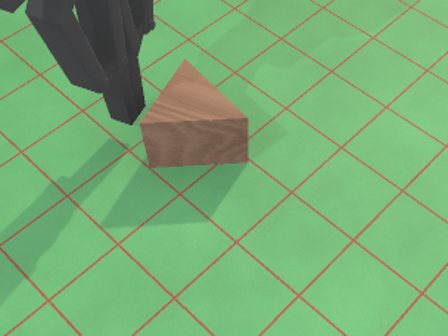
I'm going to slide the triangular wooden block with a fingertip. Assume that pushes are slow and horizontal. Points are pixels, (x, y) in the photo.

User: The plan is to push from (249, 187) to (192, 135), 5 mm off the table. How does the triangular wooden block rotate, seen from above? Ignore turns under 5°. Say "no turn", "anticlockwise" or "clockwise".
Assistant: anticlockwise
